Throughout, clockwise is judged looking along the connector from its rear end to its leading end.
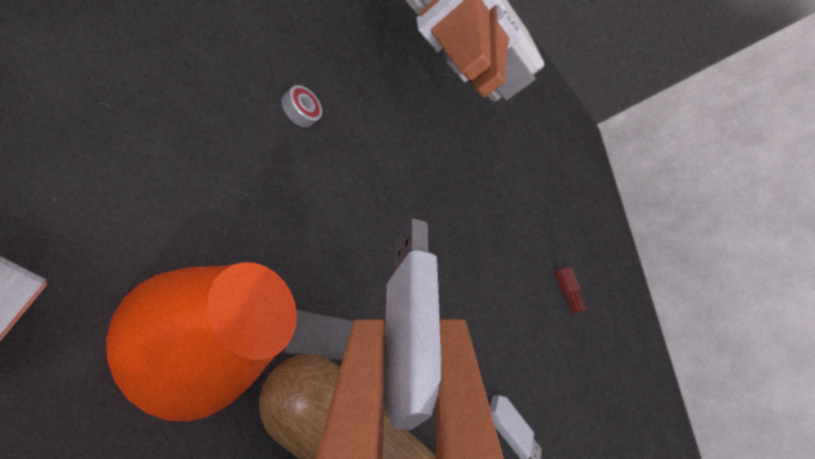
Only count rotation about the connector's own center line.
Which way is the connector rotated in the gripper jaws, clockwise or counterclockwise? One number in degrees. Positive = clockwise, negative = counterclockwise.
23
